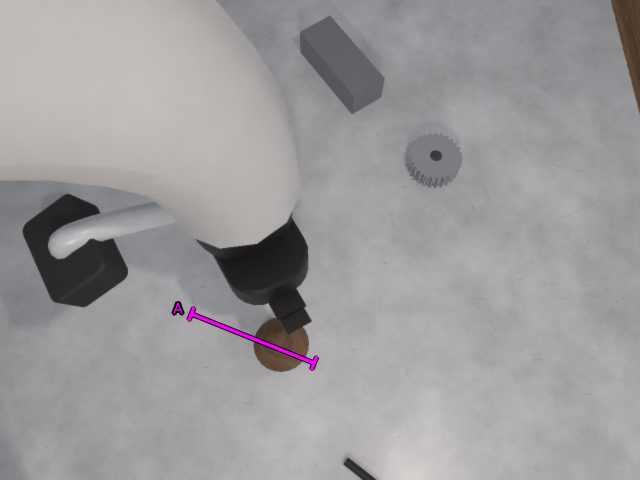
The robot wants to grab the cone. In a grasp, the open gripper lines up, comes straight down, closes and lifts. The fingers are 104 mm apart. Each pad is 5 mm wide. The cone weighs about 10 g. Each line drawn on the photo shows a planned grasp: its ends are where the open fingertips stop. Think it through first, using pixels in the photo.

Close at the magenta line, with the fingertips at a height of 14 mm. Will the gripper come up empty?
Open fingertips: [191, 313] and [314, 363]
Way in: clear.
The fingers overlap it by 12 mm from their tips.
They meet a corner or a slope.
That's too steep for friction to hold.
Answer: Yes
